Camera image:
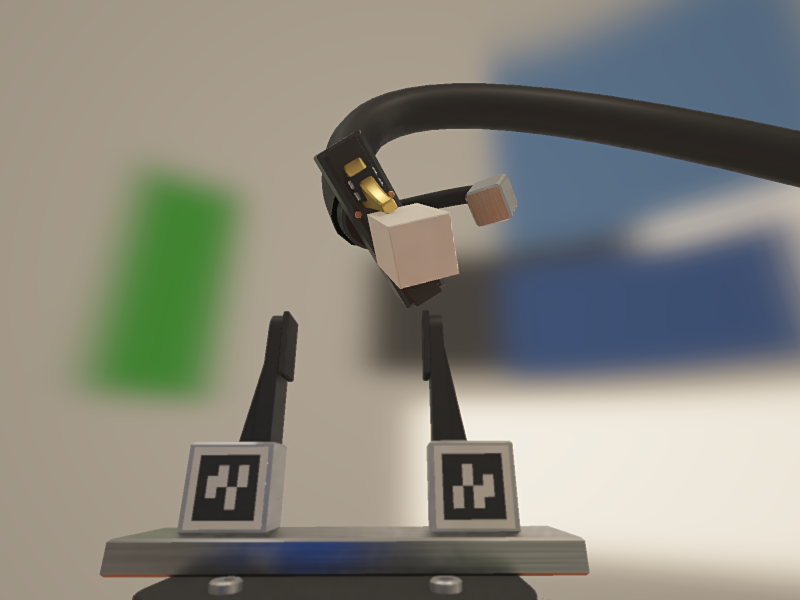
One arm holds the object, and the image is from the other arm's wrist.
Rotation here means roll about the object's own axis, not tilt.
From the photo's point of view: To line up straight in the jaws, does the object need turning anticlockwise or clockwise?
anticlockwise

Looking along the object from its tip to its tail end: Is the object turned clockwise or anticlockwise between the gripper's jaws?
clockwise

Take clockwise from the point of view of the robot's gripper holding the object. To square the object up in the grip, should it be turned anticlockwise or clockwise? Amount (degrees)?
19° clockwise

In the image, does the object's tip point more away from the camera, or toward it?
toward

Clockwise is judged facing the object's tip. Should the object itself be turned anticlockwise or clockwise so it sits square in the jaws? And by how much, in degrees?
19° anticlockwise
